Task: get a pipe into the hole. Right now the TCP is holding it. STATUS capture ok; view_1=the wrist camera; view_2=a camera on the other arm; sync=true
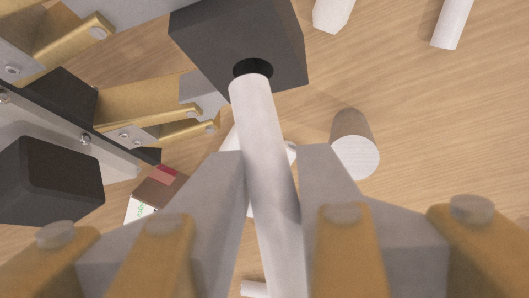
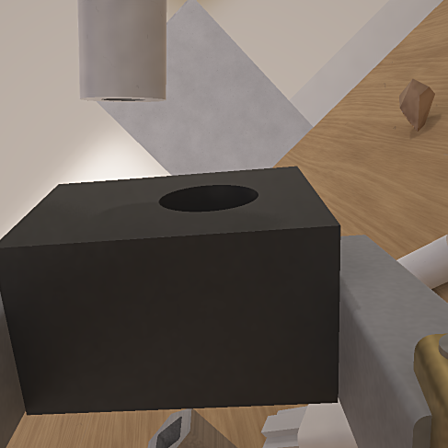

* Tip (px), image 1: [248, 86]
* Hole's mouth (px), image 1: [253, 71]
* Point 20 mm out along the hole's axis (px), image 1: [254, 127]
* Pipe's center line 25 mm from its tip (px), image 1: [268, 172]
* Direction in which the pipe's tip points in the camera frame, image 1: [-0.21, -0.90, 0.39]
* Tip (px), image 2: [123, 99]
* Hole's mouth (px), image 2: [208, 197]
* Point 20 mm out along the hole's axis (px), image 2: [196, 32]
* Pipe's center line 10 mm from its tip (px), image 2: [122, 16]
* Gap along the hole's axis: 13 mm
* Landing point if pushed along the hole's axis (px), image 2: [134, 197]
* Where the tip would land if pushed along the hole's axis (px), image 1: [248, 48]

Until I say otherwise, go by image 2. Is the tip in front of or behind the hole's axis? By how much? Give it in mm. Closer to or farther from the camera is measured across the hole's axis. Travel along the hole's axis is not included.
3 mm behind

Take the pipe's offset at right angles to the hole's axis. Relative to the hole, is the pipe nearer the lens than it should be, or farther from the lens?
Farther

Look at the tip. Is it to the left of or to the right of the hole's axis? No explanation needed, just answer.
Left

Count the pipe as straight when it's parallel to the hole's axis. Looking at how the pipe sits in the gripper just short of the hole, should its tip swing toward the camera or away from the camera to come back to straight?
Its tip should swing 8° away from the camera.

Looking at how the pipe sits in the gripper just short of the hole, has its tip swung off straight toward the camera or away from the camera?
Its tip has swung 8° toward the camera.

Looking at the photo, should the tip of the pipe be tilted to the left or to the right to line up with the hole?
To the right.

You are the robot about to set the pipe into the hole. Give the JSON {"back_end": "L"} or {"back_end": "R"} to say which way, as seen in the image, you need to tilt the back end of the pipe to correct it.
{"back_end": "L"}
